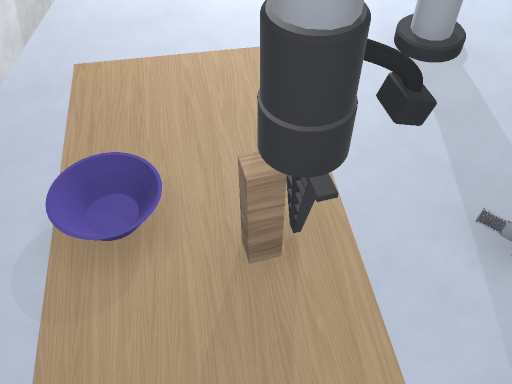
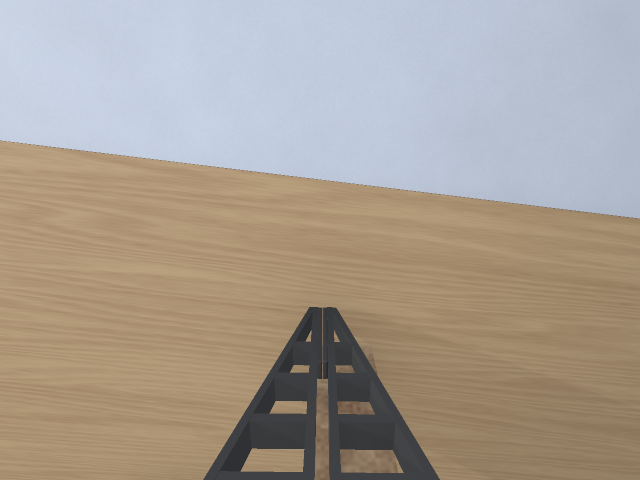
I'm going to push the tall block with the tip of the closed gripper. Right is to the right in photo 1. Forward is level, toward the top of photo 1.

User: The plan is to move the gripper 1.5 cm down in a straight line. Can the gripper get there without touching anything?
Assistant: No.
